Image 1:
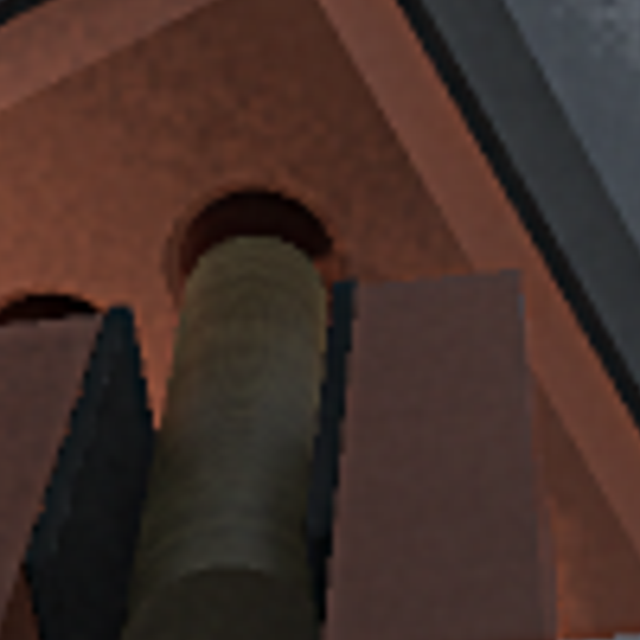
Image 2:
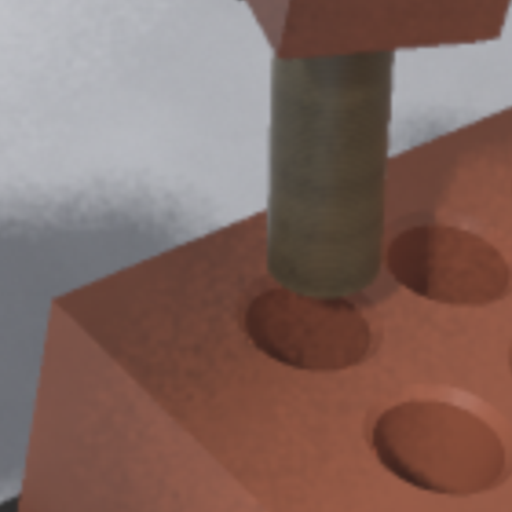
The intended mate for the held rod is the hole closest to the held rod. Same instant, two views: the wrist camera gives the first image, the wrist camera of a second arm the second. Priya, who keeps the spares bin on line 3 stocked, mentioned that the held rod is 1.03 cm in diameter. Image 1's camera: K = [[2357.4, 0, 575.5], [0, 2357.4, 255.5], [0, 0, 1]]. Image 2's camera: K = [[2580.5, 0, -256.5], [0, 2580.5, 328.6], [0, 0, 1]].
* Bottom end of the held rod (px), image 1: (255, 305)
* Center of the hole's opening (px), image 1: (256, 267)
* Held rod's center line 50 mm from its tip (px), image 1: (235, 570)
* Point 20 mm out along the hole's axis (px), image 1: (233, 385)
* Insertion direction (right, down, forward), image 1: [-0.05, -0.39, 0.92]
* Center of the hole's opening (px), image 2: (309, 319)
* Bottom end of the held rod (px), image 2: (323, 261)
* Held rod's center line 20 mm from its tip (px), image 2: (331, 82)
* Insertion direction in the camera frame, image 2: [-0.04, 0.73, 0.69]
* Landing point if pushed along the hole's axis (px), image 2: (309, 316)
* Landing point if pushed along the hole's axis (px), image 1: (262, 268)
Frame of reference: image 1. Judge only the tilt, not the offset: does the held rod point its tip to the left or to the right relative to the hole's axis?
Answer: Left
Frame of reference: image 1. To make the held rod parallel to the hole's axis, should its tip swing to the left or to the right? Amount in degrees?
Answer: Right, 2°
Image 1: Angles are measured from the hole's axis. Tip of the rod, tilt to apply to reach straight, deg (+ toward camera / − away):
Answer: 9°
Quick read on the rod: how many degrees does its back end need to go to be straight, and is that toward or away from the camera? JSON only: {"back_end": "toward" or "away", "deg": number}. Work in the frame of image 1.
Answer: {"back_end": "away", "deg": 9}
